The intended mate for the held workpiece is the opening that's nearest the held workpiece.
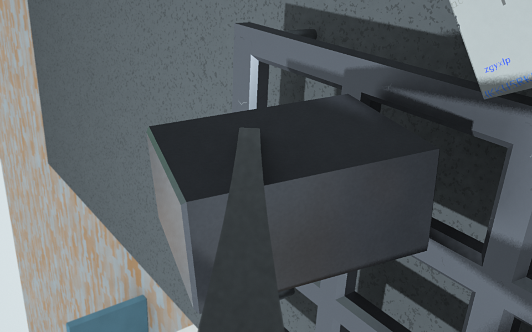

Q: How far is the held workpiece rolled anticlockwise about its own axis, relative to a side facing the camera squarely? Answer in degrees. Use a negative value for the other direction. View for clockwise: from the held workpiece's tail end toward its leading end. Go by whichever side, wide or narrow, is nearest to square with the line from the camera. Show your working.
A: Across its leading end, its midline runs from (384, 206) to (390, 120)
Square to the camera, that would run from (398, 212) to (377, 118)
So it's rolled about 31° clockwise
Final answer: -31
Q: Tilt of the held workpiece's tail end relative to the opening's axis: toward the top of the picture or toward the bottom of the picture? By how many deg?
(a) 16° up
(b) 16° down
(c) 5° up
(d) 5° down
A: c
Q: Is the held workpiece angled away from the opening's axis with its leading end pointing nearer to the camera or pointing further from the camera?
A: nearer
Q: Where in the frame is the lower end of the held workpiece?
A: (387, 165)
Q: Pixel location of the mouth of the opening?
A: (417, 173)
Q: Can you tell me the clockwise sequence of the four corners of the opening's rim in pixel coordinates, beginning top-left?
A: (365, 100), (503, 149), (476, 255), (353, 190)
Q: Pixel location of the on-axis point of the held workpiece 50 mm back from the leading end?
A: (193, 206)
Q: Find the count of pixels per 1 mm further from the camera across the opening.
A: 3.0
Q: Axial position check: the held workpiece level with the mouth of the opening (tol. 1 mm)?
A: no
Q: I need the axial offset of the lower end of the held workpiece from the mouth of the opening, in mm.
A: 9.7 mm
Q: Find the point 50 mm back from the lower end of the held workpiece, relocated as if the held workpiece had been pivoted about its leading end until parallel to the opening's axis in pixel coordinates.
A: (218, 217)
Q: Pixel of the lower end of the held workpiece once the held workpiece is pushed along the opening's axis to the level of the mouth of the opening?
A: (412, 157)
